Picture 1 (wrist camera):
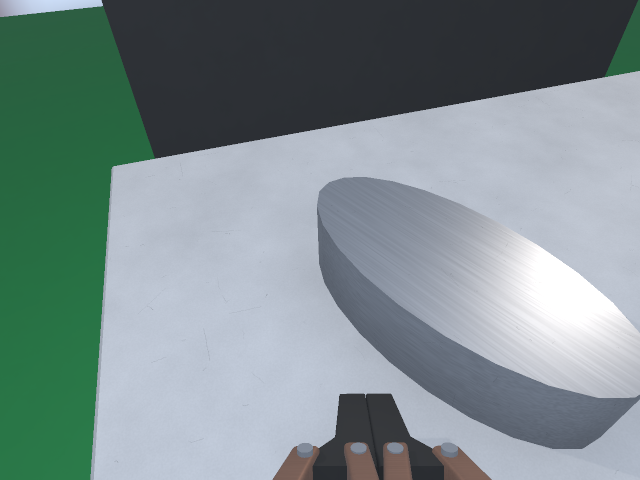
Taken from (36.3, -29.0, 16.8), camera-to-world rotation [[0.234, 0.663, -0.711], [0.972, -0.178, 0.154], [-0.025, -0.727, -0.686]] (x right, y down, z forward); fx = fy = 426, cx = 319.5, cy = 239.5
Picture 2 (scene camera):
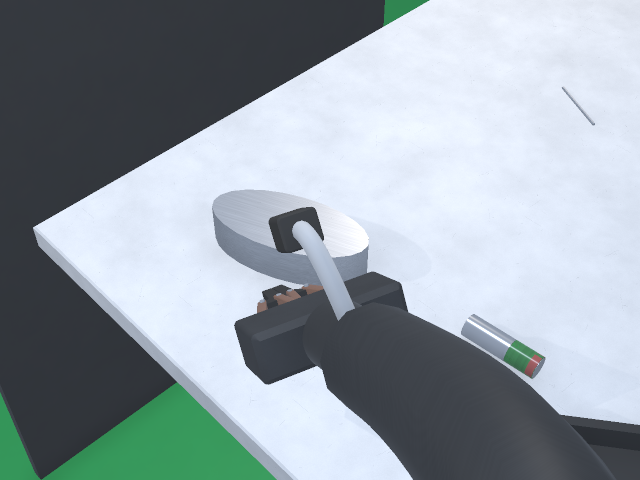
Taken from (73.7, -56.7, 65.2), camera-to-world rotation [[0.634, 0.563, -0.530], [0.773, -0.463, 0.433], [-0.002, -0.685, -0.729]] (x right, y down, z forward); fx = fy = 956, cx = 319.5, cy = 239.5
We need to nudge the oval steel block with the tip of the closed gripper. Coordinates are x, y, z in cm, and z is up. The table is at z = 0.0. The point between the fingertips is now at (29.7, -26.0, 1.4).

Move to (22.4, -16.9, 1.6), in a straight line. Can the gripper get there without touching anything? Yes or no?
No
